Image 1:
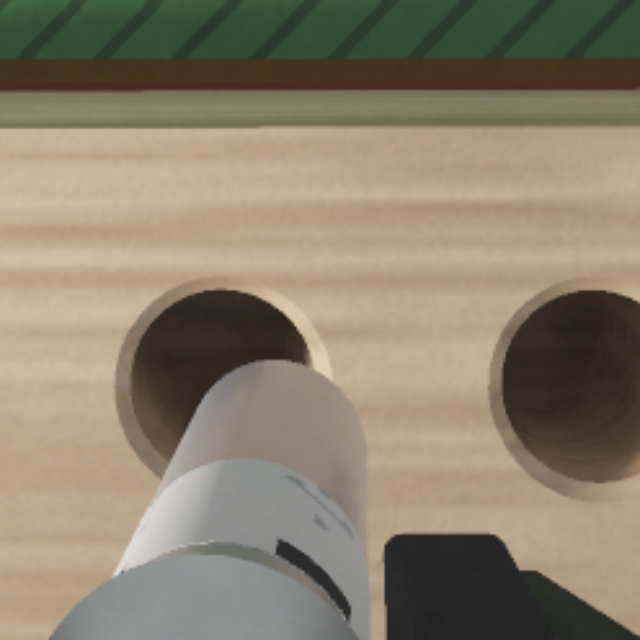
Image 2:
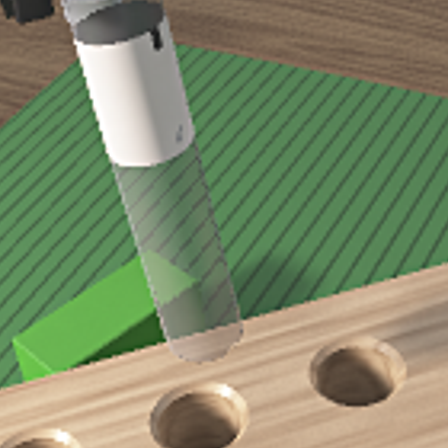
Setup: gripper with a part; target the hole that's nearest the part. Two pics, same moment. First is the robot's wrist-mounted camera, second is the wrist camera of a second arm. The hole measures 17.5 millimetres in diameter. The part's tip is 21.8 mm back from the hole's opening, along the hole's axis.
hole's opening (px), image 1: (223, 387)
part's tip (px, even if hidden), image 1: (277, 450)
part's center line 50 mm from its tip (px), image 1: (242, 607)
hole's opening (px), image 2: (198, 418)
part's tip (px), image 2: (206, 337)
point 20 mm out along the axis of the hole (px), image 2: (186, 349)
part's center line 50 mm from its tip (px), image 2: (143, 115)
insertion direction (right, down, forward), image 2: [0.02, 0.72, 0.69]
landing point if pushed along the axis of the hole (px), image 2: (217, 414)
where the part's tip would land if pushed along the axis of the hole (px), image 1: (266, 392)
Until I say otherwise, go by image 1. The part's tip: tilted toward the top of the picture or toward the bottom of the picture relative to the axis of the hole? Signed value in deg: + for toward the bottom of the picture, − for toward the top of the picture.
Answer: 3.5
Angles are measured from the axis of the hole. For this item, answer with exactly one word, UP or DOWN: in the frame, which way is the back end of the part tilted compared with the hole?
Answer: UP
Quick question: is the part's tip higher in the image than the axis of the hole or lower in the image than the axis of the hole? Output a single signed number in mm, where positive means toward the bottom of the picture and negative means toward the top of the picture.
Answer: 0
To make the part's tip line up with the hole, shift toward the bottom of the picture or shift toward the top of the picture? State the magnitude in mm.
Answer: 0 mm
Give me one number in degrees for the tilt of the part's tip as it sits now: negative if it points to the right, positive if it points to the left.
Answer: -5.1°
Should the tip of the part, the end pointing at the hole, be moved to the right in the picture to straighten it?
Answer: No
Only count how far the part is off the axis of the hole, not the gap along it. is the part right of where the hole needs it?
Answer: yes
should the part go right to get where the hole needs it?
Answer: no
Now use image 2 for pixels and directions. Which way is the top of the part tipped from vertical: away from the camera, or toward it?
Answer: away
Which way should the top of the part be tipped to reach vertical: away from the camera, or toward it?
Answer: toward
